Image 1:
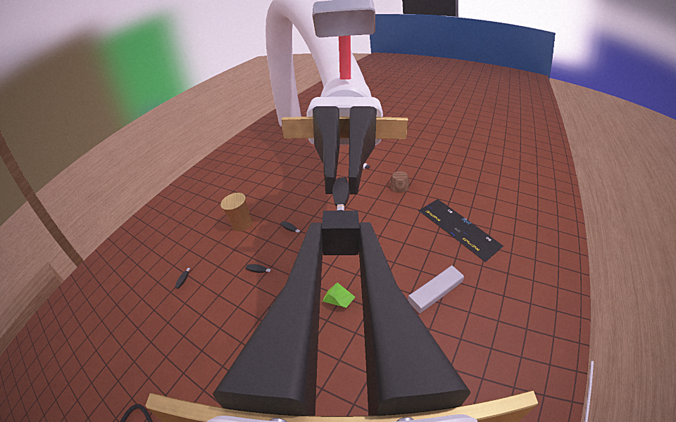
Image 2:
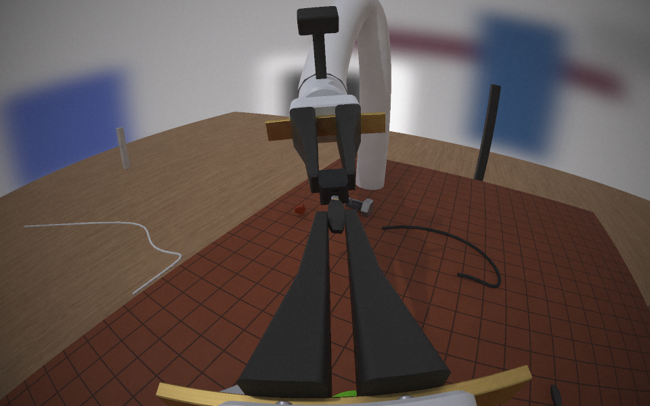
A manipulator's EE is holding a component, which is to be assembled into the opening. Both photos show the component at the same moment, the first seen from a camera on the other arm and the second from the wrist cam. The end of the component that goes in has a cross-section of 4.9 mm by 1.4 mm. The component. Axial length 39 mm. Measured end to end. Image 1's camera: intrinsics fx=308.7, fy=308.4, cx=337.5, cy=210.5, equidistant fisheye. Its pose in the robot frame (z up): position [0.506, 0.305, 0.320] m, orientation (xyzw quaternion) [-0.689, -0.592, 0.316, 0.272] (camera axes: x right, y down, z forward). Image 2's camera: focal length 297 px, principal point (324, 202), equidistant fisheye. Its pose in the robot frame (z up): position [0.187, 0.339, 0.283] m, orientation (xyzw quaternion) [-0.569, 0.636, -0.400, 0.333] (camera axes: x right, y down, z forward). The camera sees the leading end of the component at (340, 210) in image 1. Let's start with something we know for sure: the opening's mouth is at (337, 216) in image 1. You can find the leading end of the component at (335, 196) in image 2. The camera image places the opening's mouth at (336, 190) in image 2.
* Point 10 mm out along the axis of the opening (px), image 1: (338, 208)
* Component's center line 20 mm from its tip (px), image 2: (336, 213)
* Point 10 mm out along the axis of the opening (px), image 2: (337, 199)
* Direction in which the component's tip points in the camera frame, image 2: [0.00, -0.53, 0.85]
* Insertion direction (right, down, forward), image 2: [-0.04, -0.60, 0.80]
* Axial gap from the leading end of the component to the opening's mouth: 6 mm
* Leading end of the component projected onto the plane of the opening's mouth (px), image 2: (334, 191)
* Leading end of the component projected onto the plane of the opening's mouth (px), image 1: (340, 216)
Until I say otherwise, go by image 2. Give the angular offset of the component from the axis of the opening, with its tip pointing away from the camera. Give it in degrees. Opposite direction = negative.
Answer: 6
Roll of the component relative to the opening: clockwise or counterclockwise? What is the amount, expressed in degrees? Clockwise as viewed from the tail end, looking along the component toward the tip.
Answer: Can't tell exactly from this view: probably between 16 degrees clockwise and 18 degrees counterclockwise. I'd look again from closer, or from another side.
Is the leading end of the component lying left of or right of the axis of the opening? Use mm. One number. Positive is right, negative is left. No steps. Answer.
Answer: -1
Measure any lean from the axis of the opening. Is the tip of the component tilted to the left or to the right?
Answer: The tip is tilted to the right.
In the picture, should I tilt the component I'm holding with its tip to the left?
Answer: Yes
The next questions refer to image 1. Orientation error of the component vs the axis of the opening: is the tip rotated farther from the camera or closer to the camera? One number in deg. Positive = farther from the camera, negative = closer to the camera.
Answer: 5
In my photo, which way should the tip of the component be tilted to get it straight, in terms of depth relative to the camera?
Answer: Toward the camera
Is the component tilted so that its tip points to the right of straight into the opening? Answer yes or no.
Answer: no
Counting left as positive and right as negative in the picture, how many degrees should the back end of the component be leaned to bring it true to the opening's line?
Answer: 2°
